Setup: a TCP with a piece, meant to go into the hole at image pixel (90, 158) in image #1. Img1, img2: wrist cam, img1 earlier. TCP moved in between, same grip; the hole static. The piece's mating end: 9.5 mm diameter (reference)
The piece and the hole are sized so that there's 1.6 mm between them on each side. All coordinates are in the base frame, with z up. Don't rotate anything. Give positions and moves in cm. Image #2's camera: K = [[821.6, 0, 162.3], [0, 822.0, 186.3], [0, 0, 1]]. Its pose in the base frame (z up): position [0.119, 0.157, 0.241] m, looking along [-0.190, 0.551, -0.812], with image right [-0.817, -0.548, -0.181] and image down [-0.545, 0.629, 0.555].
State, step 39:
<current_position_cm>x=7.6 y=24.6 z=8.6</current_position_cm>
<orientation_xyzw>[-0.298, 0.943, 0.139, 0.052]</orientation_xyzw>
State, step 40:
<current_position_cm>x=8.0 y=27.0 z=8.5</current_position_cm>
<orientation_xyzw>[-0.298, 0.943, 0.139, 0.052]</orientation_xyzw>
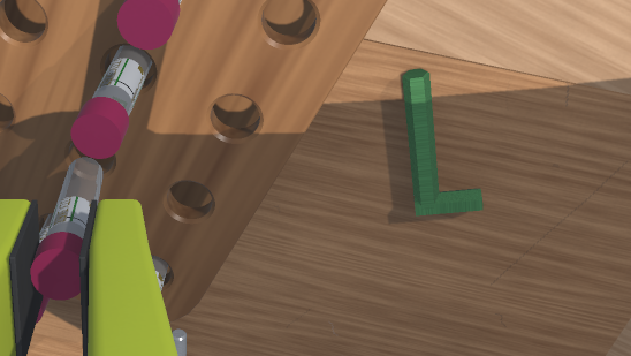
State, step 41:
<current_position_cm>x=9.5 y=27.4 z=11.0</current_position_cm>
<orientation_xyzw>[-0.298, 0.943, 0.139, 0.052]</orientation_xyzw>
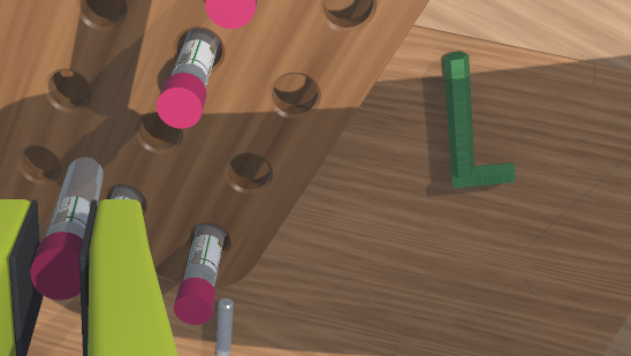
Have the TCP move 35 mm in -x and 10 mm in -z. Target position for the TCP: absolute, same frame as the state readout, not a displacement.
x=6.0 y=27.4 z=10.0
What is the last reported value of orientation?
[-0.298, 0.943, 0.139, 0.052]
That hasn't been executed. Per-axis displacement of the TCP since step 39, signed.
x=1.9 y=2.8 z=2.4
